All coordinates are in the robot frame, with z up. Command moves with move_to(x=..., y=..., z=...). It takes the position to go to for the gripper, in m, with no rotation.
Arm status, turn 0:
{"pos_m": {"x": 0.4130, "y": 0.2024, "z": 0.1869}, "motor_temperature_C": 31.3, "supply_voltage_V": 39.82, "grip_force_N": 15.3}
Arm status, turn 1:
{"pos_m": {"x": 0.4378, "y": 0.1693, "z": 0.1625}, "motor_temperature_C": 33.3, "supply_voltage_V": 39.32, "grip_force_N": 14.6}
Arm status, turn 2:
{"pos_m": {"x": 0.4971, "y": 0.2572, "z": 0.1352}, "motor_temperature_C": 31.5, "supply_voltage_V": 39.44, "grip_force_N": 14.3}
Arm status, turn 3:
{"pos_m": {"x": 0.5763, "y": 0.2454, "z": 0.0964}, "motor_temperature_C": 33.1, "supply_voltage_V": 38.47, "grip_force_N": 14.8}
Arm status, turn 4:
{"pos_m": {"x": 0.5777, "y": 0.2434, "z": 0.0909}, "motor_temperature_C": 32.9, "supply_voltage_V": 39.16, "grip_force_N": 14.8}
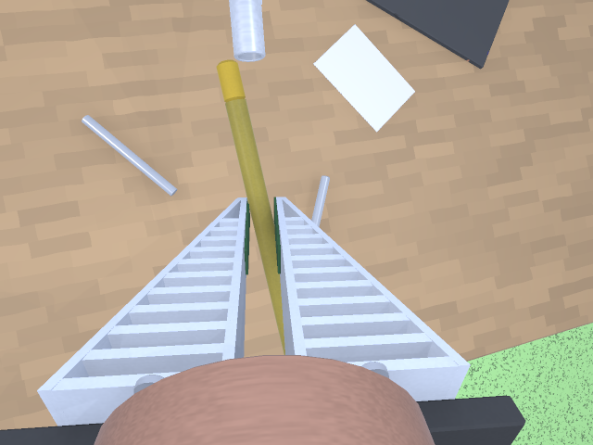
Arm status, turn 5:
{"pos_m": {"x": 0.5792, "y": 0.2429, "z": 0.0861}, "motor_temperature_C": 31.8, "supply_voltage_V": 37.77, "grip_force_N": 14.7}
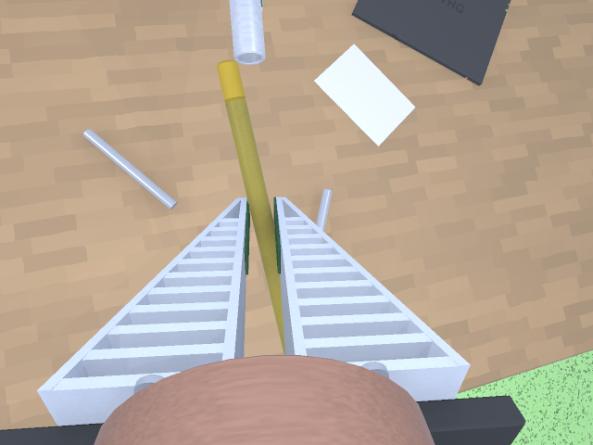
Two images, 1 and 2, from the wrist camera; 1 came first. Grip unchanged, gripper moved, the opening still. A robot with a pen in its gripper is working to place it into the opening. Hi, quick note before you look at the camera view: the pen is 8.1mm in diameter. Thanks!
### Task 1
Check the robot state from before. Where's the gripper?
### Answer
{"x": 0.5792, "y": 0.2429, "z": 0.0861}

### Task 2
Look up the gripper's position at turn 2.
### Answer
{"x": 0.4971, "y": 0.2572, "z": 0.1352}
